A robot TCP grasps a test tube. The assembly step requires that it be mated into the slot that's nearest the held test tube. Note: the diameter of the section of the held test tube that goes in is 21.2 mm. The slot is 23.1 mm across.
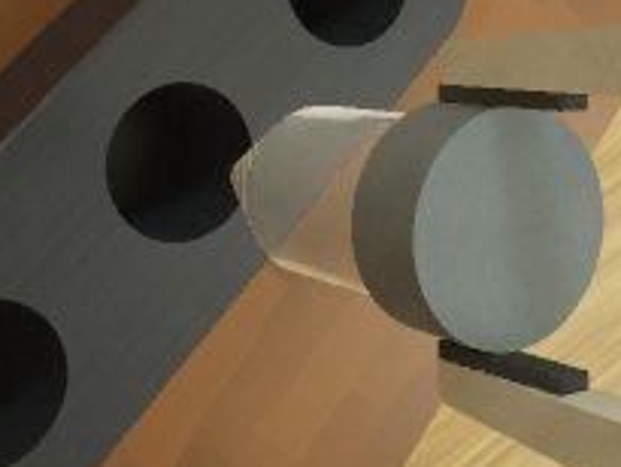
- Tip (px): [248, 175]
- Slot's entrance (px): [181, 162]
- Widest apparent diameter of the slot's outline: 163 px
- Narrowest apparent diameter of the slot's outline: 145 px
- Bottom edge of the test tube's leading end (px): [243, 194]
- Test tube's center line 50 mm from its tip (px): [471, 219]
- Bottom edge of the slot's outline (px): [163, 242]
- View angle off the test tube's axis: 29.0 deg

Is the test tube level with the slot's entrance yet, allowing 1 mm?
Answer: No
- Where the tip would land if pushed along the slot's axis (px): [199, 166]

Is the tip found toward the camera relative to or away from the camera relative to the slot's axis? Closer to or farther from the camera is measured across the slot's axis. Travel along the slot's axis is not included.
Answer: Away

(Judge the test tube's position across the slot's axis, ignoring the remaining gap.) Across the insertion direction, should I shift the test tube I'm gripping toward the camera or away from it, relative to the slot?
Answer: I should shift it toward the camera.
